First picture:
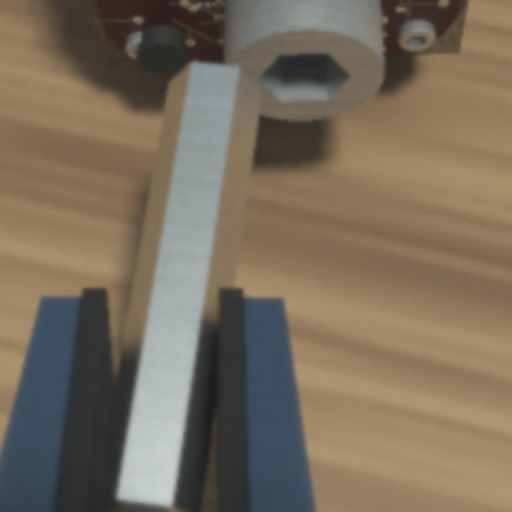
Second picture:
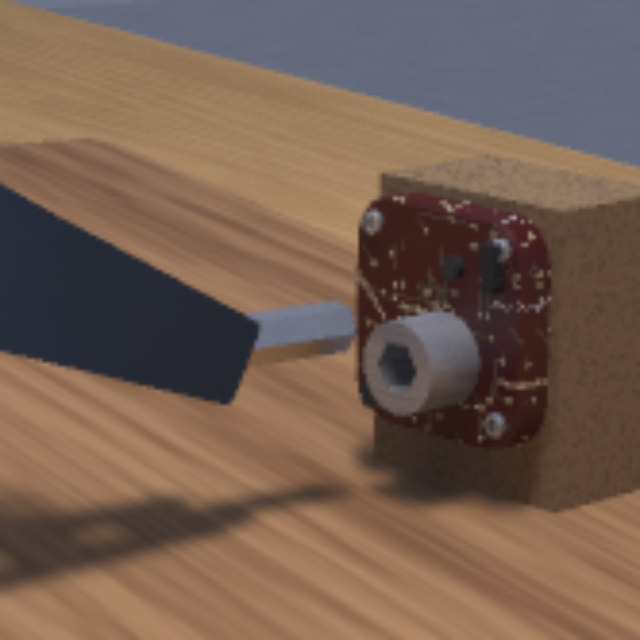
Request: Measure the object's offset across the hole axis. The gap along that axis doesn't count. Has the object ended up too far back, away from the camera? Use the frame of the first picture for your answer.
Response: No
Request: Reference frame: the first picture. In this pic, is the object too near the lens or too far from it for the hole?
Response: Too near
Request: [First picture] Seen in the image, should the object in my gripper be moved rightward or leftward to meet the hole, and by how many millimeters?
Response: Rightward, 9 mm
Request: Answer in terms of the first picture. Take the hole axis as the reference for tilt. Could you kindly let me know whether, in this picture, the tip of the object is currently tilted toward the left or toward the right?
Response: The tip is tilted toward the right.
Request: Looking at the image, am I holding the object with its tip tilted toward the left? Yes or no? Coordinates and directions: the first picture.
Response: No
